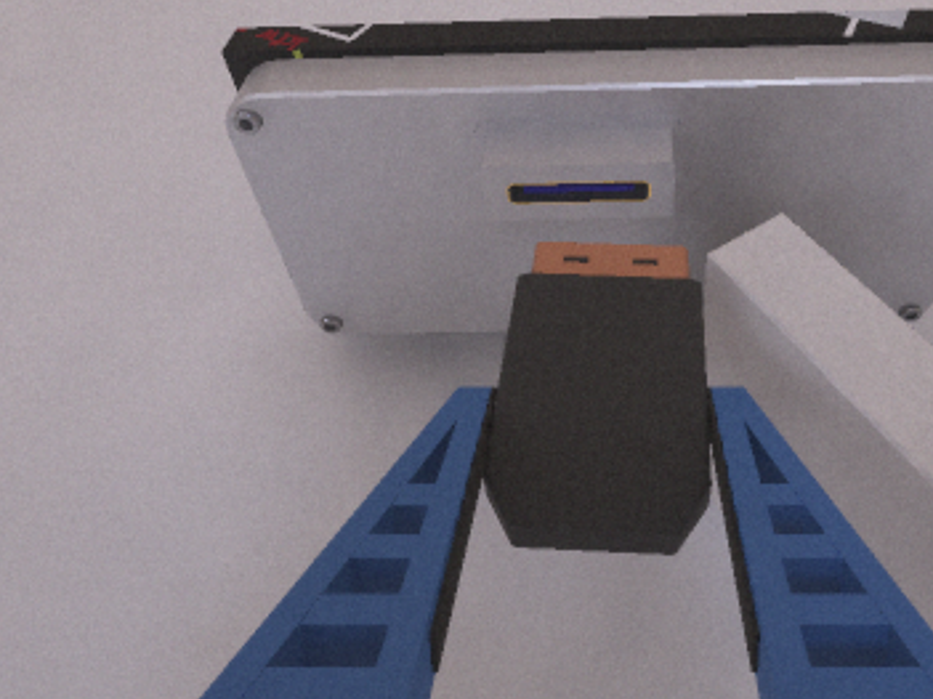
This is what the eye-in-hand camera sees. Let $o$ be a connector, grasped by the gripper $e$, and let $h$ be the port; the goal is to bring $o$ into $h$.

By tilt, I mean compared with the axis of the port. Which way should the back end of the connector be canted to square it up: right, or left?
It should be canted right.
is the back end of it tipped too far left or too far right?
left
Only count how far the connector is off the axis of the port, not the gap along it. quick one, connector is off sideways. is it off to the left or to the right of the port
to the right
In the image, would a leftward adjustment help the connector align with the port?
Yes
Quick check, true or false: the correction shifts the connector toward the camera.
False
